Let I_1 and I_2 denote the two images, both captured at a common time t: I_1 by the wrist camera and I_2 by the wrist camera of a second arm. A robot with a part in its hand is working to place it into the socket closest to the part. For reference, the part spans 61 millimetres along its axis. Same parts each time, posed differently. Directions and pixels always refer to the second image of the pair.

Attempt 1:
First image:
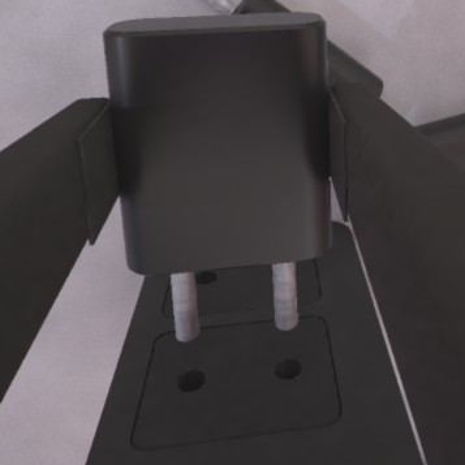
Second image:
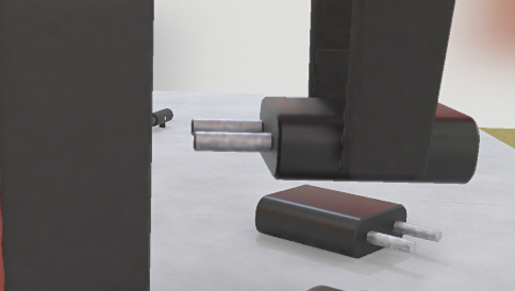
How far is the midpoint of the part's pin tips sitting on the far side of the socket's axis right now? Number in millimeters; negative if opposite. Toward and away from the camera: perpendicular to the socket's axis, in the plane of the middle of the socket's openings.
0

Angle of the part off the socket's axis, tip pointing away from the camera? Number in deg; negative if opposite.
0

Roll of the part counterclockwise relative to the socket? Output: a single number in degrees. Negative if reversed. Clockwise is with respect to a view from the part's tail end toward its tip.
0
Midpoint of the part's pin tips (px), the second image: (192, 134)
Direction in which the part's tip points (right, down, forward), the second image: [-1.00, -0.02, -0.03]

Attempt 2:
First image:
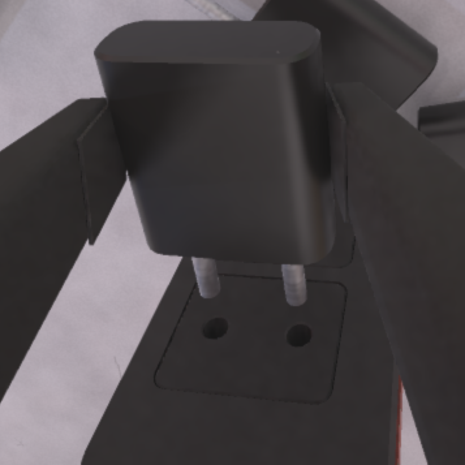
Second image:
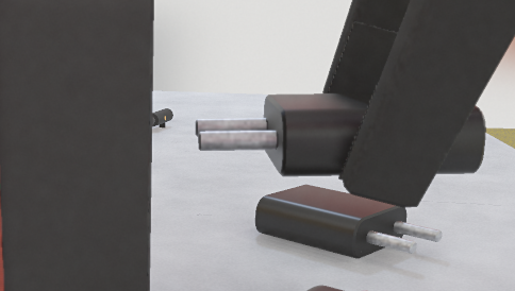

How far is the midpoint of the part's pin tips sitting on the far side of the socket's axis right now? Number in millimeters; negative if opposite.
0

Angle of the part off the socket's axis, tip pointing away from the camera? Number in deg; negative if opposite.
0

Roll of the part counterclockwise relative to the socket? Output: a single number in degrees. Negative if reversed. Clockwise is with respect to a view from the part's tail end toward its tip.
-1
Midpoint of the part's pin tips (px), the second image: (196, 134)
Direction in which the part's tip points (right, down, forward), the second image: [-1.00, 0.02, -0.02]

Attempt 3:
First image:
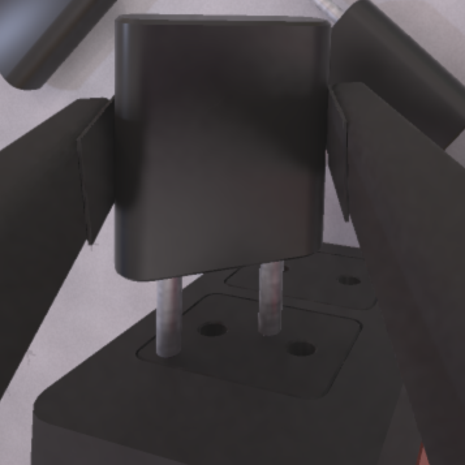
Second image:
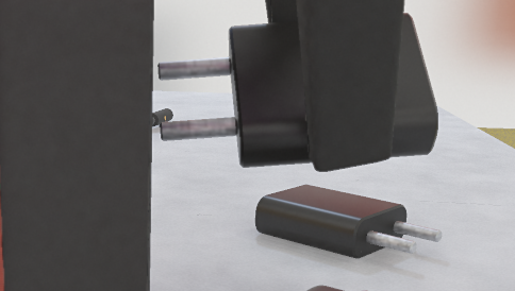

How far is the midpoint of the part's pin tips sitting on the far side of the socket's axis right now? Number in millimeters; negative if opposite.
3

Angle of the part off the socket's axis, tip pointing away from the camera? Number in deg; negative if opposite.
2

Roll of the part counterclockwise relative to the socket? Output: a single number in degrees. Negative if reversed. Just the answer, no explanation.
40
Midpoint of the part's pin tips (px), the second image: (159, 100)
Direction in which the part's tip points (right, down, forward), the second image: [-1.00, 0.07, 0.03]
